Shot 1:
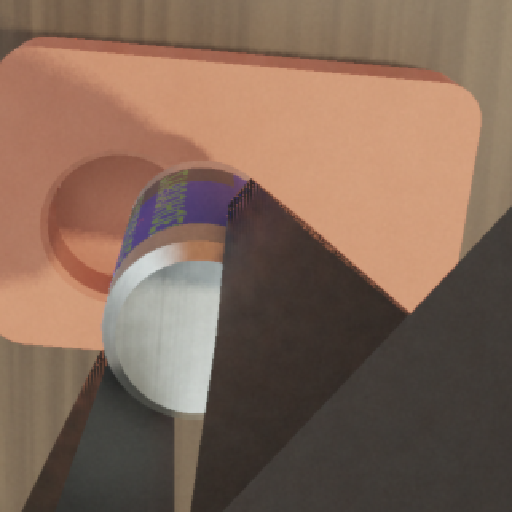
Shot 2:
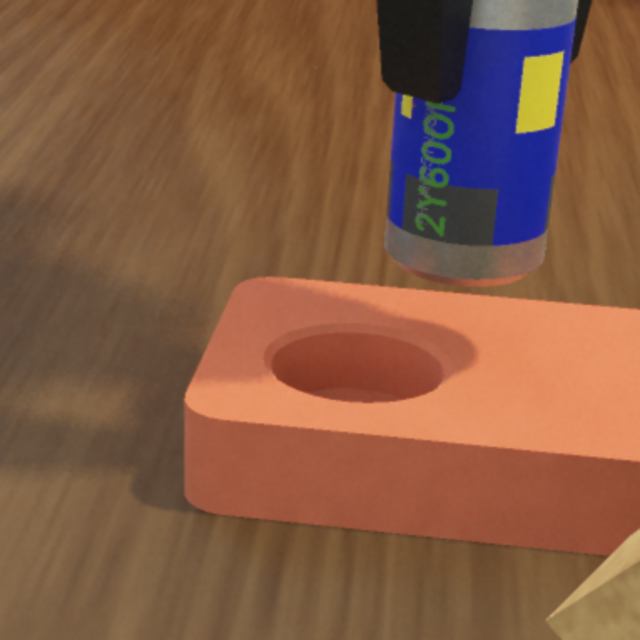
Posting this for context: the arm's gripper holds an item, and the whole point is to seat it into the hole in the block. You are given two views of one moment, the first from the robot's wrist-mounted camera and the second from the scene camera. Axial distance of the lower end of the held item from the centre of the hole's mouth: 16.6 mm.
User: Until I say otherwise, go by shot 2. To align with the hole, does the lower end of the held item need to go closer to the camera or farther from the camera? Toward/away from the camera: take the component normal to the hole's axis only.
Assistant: Closer
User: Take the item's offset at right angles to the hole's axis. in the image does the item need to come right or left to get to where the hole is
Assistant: left
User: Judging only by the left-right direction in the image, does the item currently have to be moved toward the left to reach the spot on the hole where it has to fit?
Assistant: Yes
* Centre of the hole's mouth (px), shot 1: [120, 228]
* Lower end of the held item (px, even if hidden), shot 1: [202, 228]
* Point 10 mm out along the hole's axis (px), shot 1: [116, 244]
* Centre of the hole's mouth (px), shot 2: [357, 360]
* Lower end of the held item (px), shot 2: [462, 261]
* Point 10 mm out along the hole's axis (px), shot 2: [361, 305]
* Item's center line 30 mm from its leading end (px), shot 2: [481, 77]
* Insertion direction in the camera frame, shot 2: [-0.04, 0.87, 0.50]
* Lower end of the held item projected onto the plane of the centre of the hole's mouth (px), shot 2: [453, 353]
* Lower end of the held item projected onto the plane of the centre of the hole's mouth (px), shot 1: [203, 203]
